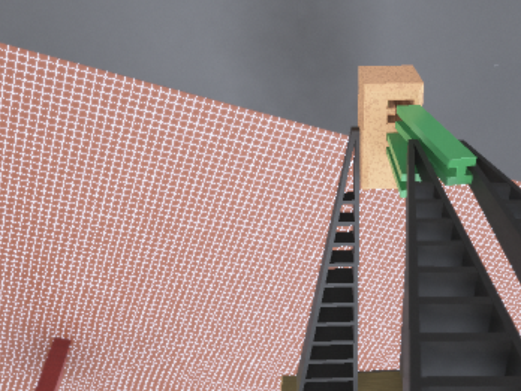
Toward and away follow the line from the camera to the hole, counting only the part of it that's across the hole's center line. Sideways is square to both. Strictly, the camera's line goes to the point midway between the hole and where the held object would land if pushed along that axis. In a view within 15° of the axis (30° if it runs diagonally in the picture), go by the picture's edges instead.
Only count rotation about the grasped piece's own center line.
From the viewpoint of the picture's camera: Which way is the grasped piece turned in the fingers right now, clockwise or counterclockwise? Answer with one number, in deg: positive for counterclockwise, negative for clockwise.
0
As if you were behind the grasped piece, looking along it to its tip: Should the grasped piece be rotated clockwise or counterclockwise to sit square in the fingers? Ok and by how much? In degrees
0°
